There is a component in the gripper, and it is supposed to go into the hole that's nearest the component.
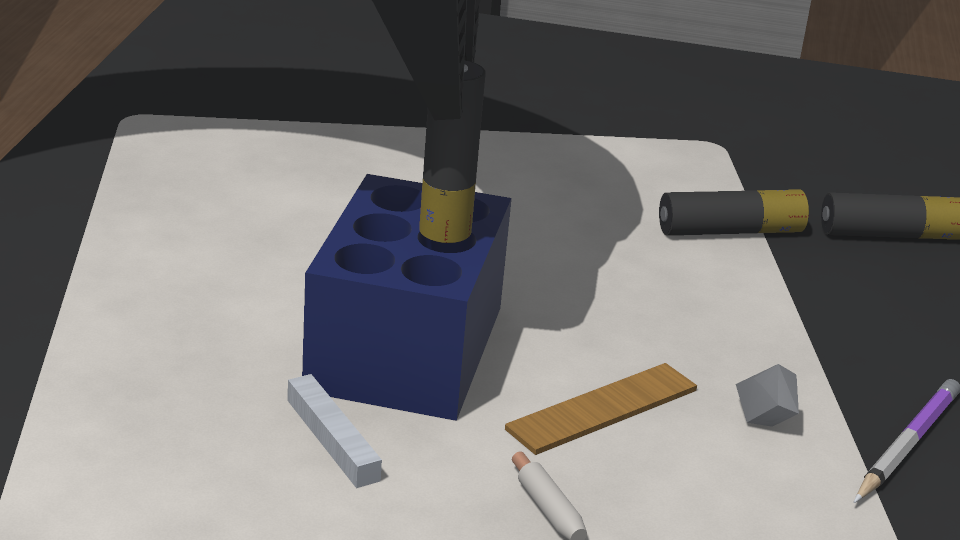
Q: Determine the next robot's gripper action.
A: It's lined up and straight, so slide it straight in.
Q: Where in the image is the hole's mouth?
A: (446, 238)
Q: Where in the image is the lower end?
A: (445, 230)
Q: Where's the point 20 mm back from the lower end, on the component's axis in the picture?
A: (448, 186)
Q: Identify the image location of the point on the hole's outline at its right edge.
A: (476, 240)
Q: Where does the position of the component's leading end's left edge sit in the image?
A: (419, 228)
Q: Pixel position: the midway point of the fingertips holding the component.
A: (453, 102)
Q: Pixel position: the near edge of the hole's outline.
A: (445, 252)
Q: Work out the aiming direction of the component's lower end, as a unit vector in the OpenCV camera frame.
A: [-0.08, 0.86, 0.50]
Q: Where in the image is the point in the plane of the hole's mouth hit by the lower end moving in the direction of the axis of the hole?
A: (444, 238)
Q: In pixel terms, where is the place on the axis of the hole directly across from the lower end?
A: (447, 231)
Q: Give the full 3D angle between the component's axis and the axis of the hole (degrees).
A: 0
